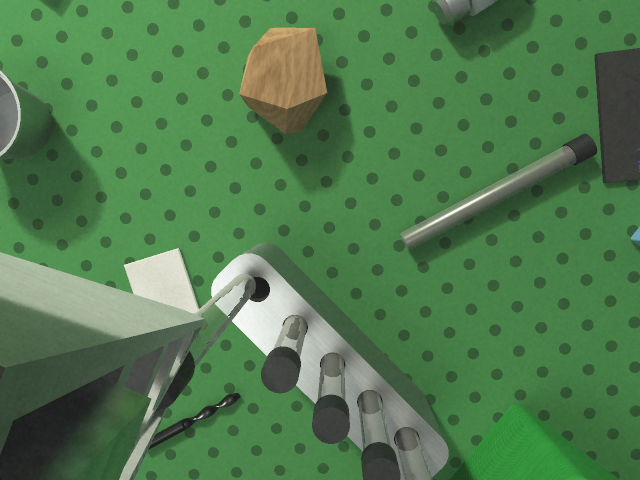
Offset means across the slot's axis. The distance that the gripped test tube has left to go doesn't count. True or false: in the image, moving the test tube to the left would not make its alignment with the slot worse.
False

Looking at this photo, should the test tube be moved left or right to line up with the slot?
It should be moved right.

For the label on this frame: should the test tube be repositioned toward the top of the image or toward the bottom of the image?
Bottom

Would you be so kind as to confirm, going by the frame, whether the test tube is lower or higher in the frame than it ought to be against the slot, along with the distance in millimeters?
Higher, 3.0 mm
